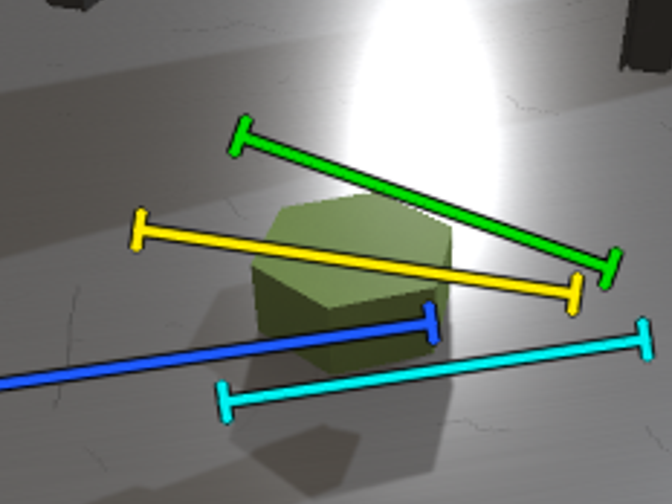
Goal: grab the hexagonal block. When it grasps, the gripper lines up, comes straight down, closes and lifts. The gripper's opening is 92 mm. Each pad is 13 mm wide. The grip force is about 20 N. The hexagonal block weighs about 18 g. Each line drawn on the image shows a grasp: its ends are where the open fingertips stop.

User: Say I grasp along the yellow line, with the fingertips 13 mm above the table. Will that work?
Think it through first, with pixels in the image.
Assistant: Open fingertips: (138, 229) and (574, 294)
Way in: clear.
The fingers overlap it by 3 mm from their tips.
Width at the pads: 36 mm
Once gripped, the pads press on it head-on.
Weight: about 18 g
Center of mass: (355, 278), 1 mm horizontally from the middle of where it's gripped
The pads can hold that.
Answer: Yes
